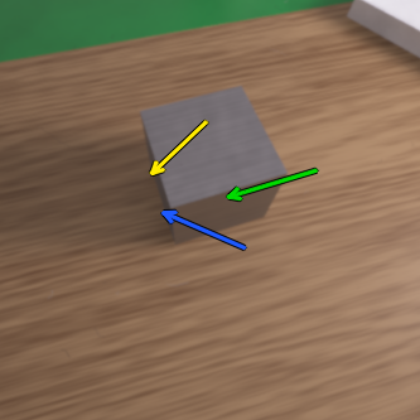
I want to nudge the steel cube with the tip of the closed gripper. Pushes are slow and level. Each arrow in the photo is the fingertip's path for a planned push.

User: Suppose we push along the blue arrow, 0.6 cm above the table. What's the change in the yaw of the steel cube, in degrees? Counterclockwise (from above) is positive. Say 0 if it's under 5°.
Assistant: -30

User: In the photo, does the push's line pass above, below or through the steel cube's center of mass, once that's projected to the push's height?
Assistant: Below it

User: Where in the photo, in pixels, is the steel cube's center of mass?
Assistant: (207, 168)

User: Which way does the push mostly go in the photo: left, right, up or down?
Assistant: left

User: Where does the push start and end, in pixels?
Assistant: From (244, 247) to (164, 213)
